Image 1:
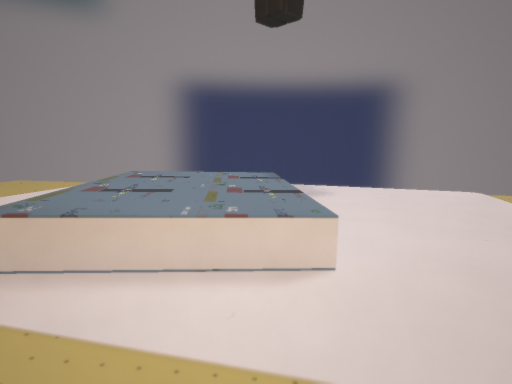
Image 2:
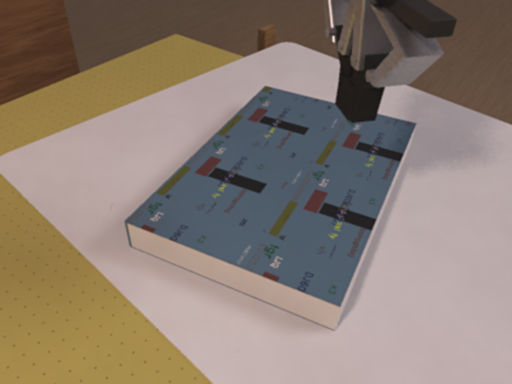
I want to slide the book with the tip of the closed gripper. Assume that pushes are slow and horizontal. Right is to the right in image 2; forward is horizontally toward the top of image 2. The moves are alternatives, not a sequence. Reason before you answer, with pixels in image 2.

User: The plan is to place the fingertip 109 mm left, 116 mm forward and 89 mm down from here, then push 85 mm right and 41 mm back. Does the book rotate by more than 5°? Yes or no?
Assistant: Center of mass: (291, 177)
Path: (170, 133) to (282, 168)
The line of the push goes through the center of mass.
That leaves almost no lever to turn it.
Answer: No

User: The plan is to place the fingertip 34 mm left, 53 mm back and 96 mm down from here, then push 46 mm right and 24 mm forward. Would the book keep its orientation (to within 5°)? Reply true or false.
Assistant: Center of mass: (291, 177)
Path: (272, 330) to (355, 293)
Looking along the push, its line passes 102 mm right of the center of mass.
Pushing on the right turns it counterclockwise.
Answer: false
